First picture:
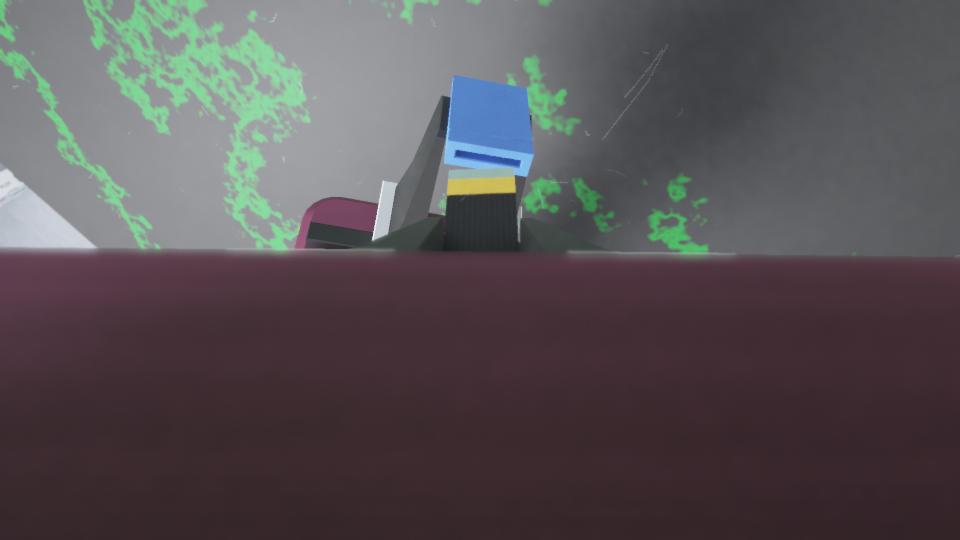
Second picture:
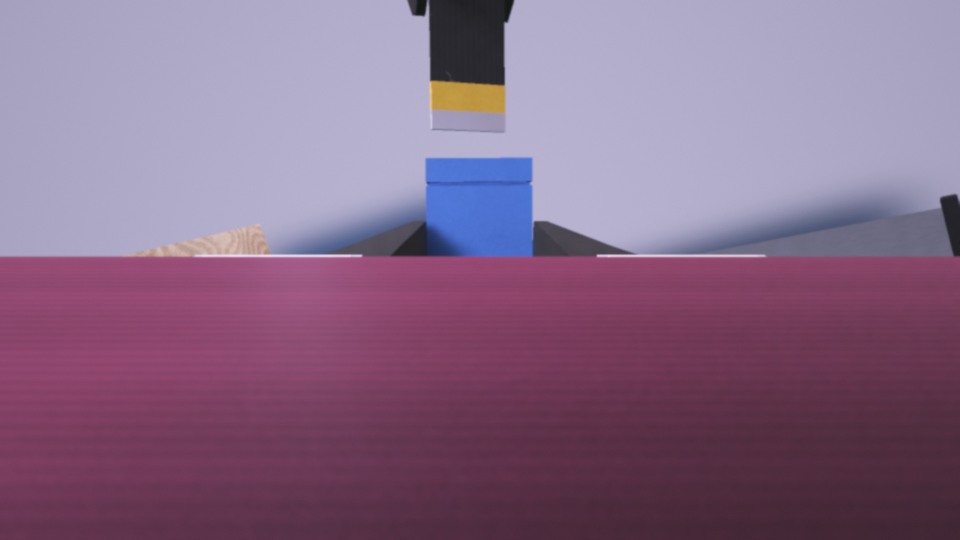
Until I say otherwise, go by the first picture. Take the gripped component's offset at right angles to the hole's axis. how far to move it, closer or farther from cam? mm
farther, 0.9 mm
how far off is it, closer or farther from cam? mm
closer, 0.9 mm
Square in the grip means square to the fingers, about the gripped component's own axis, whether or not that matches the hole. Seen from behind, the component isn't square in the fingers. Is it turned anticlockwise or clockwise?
anticlockwise
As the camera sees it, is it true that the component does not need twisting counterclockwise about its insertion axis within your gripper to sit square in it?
Yes
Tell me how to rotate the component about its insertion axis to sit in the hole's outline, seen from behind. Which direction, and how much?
Clockwise, 14 degrees
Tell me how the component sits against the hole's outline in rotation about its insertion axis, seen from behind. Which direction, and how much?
Counterclockwise, 14 degrees
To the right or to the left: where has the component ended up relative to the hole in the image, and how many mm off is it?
To the left, 1.8 mm
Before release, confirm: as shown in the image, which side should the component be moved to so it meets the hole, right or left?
Right
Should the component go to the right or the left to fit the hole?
It should go to the right.
